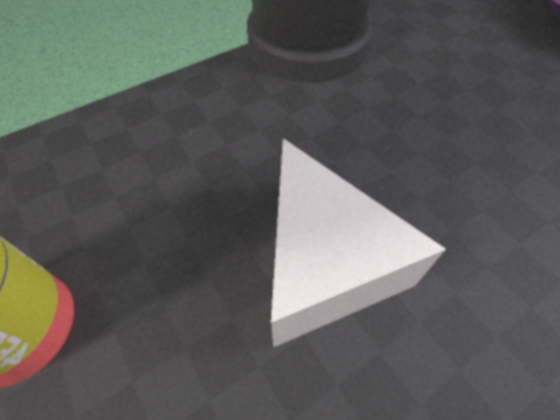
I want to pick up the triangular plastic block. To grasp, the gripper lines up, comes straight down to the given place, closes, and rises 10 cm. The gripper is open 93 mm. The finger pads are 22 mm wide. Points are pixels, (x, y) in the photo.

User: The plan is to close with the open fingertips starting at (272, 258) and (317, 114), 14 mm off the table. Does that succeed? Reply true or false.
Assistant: false
